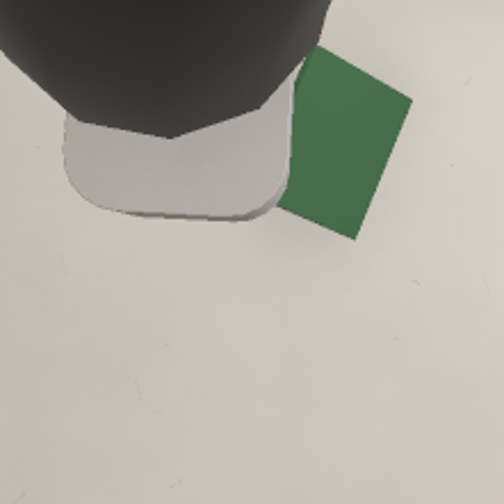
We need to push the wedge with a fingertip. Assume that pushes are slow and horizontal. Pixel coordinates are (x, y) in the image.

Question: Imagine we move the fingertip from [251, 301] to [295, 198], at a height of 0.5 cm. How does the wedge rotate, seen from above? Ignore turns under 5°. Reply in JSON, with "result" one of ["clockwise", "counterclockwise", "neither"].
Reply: {"result": "neither"}
